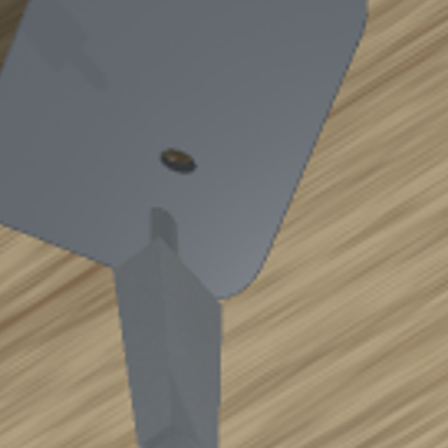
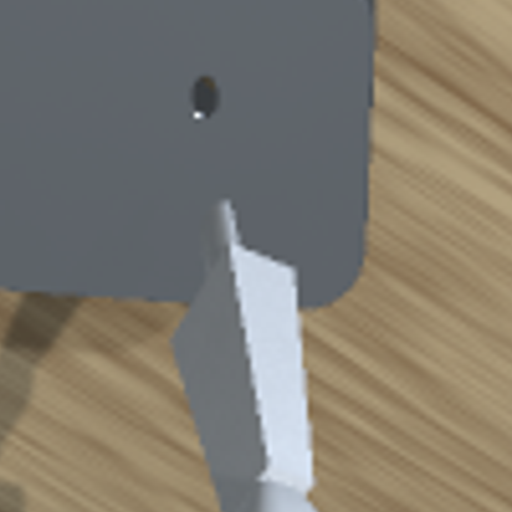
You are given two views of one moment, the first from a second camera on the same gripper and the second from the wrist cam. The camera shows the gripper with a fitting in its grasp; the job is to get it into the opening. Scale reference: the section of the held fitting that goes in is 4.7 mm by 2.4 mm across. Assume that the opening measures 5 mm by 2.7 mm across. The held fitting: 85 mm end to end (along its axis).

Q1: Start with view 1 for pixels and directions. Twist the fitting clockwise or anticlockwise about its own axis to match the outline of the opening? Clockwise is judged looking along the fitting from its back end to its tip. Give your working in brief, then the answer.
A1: Across its tip, its midline runs from [156, 226] to [171, 215]
Matched to the opening, that would run from [160, 229] to [167, 212]
So it's rolled about 28° clockwise
Final answer: Anticlockwise
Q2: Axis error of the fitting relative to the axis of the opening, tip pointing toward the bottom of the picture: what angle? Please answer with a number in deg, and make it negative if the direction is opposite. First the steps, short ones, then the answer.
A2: Tip at [163, 220]
30 mm back along its center line: [173, 373]
If it were straight, that would be at [174, 305]
The difference has a component of 71.2 px toward the bottom of the picture
At about 10.24 px/mm, that's 71.2 / 10.24 = 7.0 mm
Its back end leans asin(7.0 / 30) = 13° that way, so its tip points toward the top of the picture
Final answer: -13
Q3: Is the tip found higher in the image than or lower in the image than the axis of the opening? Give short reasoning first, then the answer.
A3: Tip at [163, 220], opening at [178, 161]
Gap along the axis ≈ 20.4 mm
Pushed straight in, it lands at [159, 181]
Its miss has a component of 19.9 px toward the bottom of the picture
Scale that way ≈ 7.15 px/mm
Offset = 19.9 / 7.15 = 2.8 mm
Final answer: Lower
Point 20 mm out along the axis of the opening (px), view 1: [185, 197]
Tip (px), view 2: [215, 220]
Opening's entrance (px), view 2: [204, 97]
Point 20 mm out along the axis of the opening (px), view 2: [178, 203]
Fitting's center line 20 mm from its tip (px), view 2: [237, 337]
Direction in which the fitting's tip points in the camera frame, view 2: [-0.09, -0.38, 0.92]
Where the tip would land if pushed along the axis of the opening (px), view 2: [238, 110]
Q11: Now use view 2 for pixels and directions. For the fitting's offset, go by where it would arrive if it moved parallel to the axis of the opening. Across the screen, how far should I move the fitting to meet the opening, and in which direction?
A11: 3.8 mm to the left
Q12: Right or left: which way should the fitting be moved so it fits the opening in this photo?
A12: left
